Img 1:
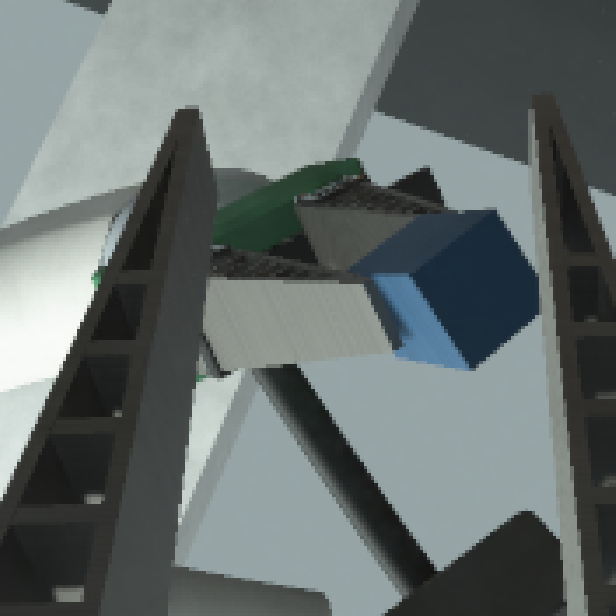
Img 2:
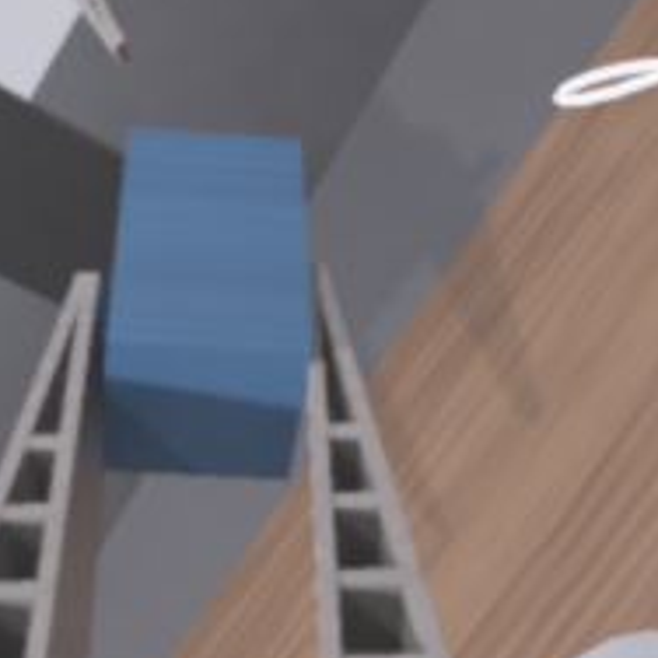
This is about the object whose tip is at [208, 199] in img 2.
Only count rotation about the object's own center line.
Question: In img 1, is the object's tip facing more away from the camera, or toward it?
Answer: toward
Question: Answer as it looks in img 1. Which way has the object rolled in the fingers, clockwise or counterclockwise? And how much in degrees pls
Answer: 8.3 degrees counterclockwise
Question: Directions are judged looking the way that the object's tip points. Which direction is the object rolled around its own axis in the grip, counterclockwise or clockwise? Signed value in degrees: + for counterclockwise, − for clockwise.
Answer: -8.3
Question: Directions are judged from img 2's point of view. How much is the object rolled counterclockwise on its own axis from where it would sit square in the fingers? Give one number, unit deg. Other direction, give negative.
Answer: -8.3
